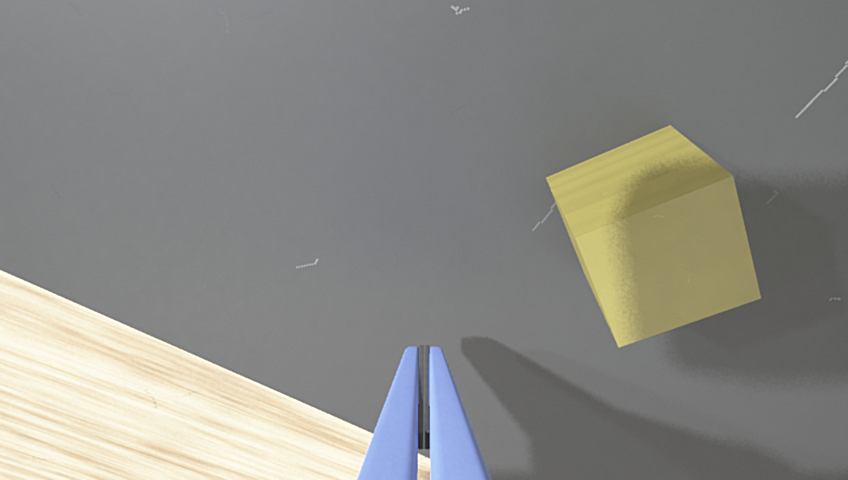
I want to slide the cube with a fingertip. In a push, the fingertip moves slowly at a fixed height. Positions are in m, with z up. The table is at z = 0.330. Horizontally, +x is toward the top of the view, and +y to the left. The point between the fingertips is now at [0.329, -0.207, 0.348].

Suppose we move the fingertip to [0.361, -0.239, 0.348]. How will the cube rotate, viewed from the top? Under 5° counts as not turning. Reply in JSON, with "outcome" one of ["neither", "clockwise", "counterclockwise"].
{"outcome": "clockwise"}
